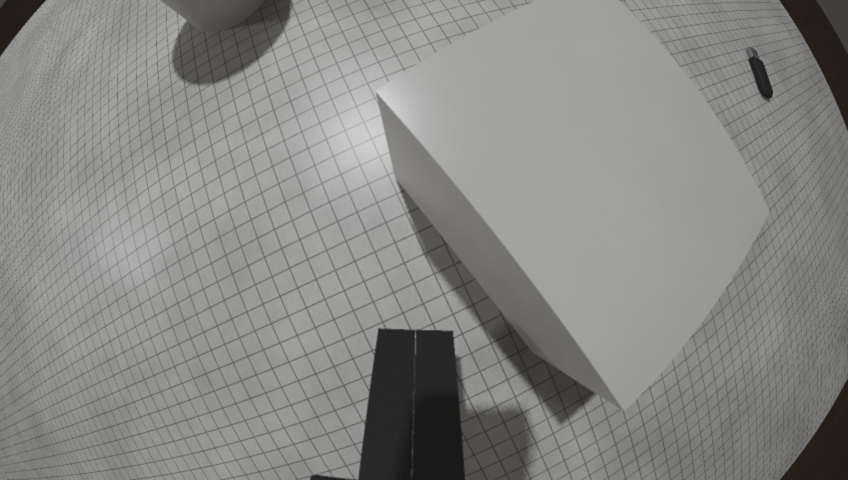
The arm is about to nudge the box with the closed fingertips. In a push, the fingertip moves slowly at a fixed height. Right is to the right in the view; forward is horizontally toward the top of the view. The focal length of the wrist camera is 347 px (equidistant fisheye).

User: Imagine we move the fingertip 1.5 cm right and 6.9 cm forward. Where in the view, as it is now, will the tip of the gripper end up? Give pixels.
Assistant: (457, 156)

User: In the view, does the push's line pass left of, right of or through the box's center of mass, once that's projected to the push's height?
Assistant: Left of it

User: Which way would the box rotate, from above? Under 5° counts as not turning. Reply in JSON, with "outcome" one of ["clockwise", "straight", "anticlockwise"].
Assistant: {"outcome": "clockwise"}
